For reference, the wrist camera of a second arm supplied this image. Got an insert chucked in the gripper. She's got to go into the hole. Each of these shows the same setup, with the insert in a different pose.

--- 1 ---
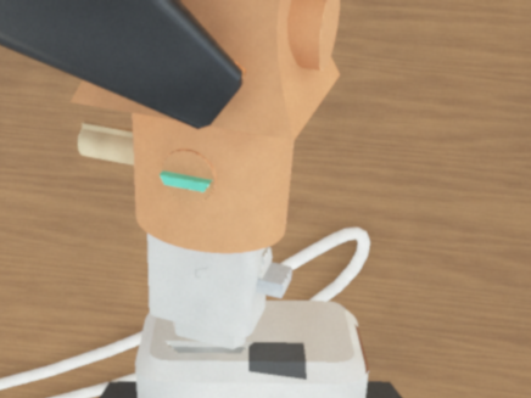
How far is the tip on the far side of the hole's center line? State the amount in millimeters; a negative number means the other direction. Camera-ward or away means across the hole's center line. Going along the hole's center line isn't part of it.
-3.3

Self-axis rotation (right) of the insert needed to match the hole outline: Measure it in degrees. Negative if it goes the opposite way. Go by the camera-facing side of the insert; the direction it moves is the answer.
18

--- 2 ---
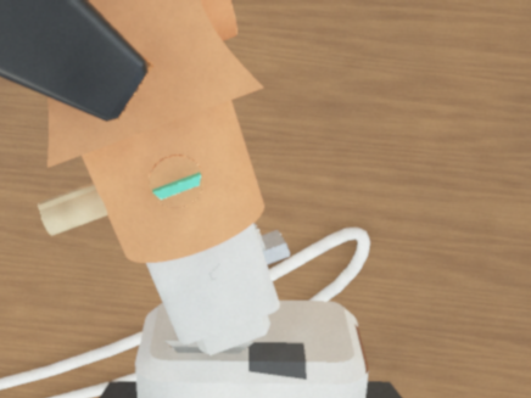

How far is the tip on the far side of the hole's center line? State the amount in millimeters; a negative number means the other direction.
-2.3

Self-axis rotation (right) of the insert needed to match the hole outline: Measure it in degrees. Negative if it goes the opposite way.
-12

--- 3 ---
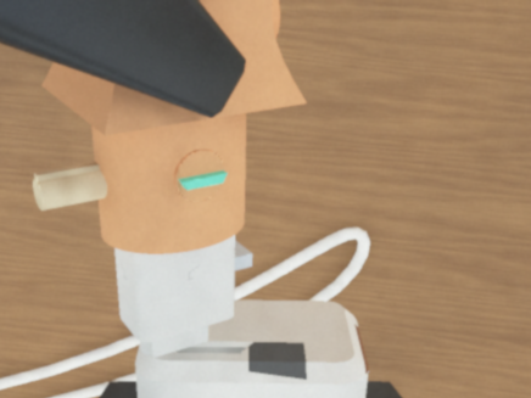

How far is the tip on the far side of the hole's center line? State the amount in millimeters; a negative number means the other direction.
-2.2

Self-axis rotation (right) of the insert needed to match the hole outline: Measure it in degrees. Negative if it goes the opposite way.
-30

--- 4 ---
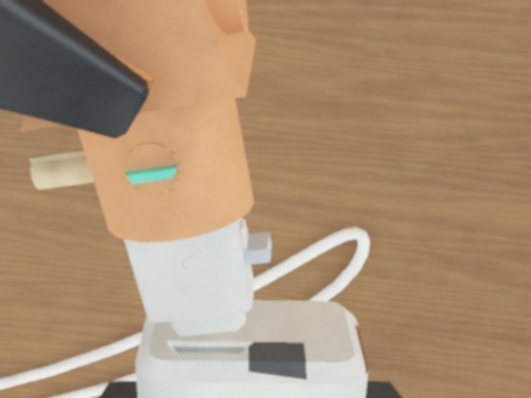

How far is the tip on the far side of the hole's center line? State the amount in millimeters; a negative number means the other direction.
-1.8

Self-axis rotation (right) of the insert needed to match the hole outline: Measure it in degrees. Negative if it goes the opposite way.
4

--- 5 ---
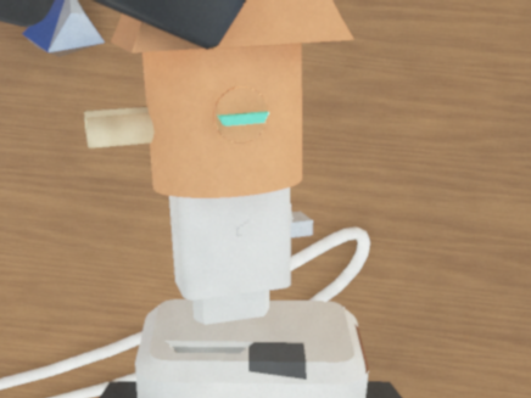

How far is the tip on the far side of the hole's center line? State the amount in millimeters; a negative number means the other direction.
-4.0

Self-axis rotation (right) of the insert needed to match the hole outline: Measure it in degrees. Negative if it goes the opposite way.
-16

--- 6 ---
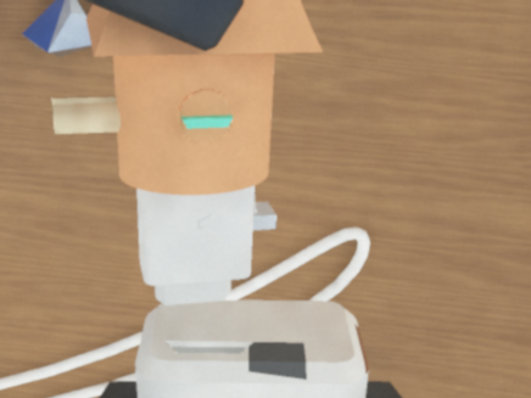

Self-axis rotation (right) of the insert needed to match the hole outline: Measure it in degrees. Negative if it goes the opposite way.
-13

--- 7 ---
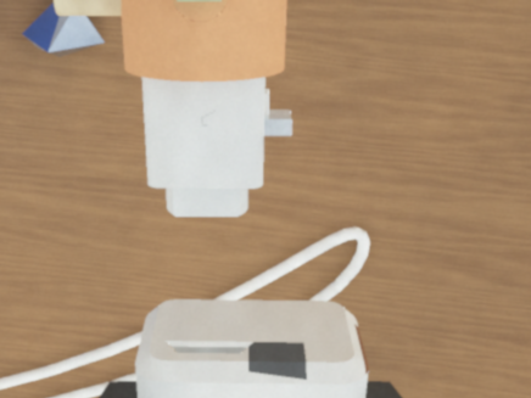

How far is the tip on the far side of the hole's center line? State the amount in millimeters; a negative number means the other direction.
0.0

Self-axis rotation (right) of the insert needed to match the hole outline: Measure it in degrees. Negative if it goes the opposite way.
0

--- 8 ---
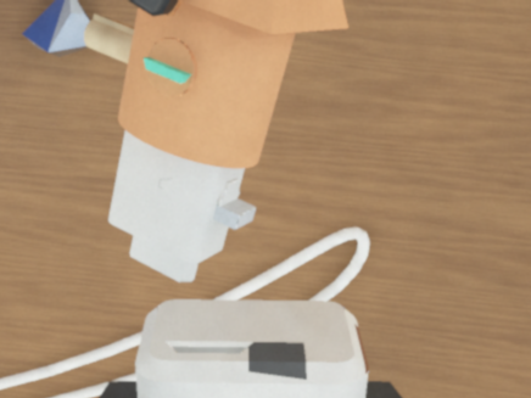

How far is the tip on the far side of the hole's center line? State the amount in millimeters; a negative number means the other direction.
0.6

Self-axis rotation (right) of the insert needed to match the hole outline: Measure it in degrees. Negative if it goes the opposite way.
29
